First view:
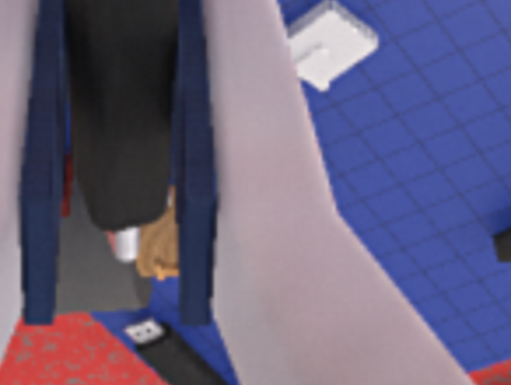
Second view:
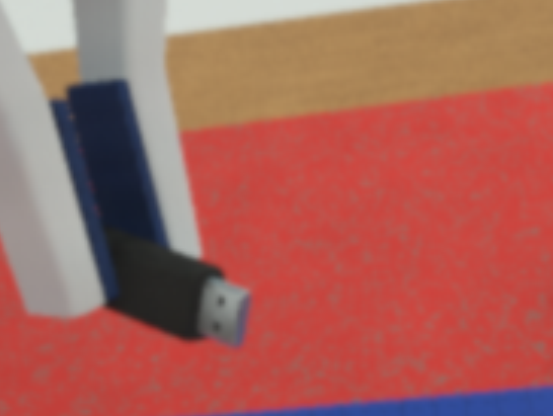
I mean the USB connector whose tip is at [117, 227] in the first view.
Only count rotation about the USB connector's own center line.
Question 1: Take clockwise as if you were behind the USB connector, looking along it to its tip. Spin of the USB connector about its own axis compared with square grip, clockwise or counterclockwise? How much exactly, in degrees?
Counterclockwise, 17°
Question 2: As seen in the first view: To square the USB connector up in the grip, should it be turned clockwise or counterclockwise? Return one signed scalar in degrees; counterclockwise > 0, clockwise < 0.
-17
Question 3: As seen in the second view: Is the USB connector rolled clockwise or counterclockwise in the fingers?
Clockwise
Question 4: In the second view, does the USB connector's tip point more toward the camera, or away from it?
Toward
